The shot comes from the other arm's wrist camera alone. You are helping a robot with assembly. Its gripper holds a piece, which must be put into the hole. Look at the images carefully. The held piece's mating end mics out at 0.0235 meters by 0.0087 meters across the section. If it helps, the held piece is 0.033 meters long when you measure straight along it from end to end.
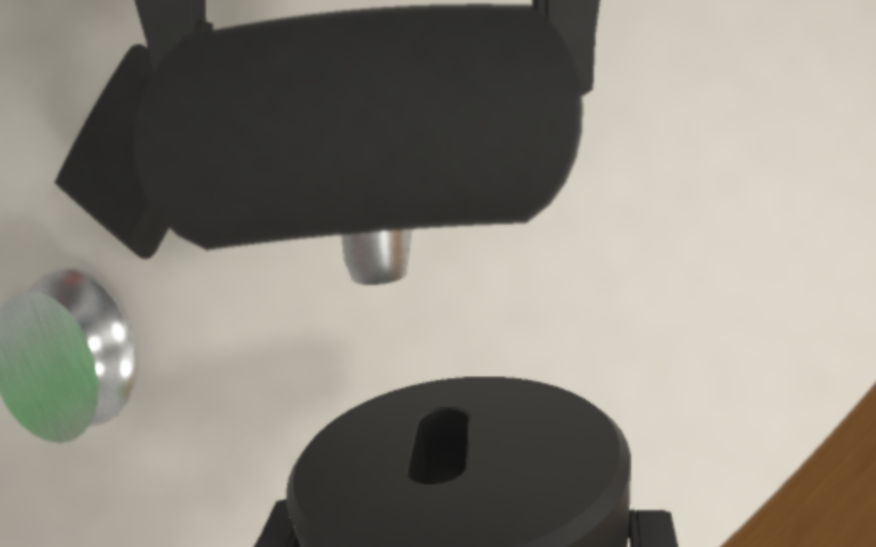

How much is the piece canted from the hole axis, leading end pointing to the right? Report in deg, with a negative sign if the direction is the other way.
-2
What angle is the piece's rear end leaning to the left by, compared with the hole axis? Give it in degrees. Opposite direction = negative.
-2
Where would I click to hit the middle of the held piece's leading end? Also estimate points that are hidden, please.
[383, 260]
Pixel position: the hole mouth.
[439, 441]
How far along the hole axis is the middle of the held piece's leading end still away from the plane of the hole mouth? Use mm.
32.5 mm
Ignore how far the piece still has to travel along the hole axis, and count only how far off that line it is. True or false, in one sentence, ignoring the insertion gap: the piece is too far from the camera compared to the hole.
False, it is not too far from the camera.
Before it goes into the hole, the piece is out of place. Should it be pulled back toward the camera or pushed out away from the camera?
Pushed out
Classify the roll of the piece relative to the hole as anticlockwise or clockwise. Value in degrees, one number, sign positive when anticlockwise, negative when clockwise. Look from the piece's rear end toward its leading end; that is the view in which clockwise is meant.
6
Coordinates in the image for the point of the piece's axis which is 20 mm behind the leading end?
[374, 119]
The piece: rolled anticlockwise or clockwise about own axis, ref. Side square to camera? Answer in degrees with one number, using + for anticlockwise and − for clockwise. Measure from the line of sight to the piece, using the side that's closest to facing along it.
-6
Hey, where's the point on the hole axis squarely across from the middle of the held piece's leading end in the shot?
[413, 251]
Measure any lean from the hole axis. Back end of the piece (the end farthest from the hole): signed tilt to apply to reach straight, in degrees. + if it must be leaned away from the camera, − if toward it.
6°
